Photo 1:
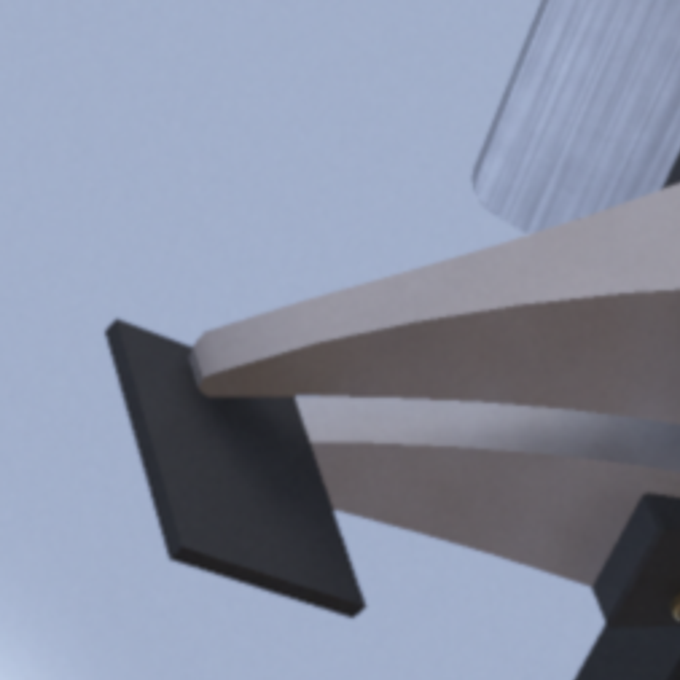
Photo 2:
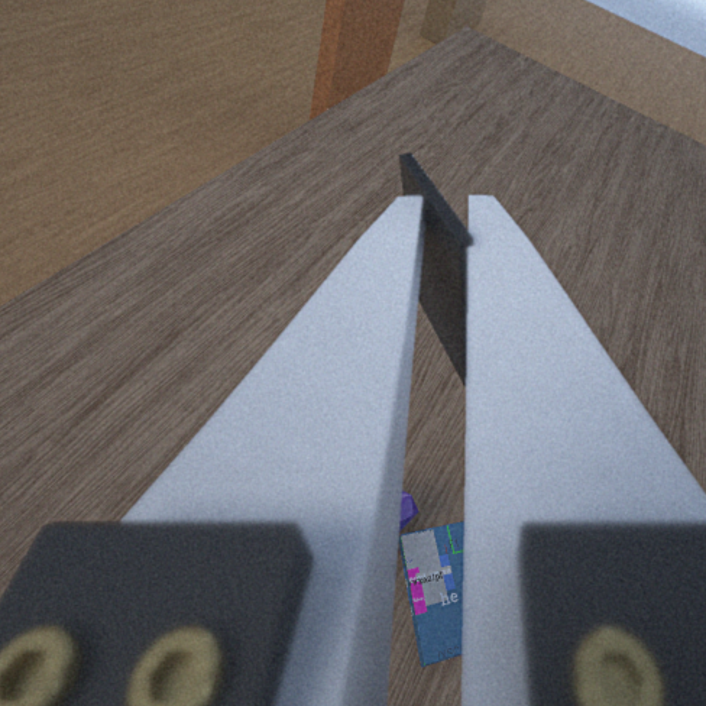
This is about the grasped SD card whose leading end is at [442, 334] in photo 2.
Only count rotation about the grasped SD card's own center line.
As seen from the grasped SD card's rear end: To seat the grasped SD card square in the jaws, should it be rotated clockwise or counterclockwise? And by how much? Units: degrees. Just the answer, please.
25° clockwise
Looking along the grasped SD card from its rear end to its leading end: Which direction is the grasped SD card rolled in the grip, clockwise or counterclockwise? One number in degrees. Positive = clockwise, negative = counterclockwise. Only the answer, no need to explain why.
-25
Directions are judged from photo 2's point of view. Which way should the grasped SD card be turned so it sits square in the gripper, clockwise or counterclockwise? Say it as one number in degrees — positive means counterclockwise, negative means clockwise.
-25
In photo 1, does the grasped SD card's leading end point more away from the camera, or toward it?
toward
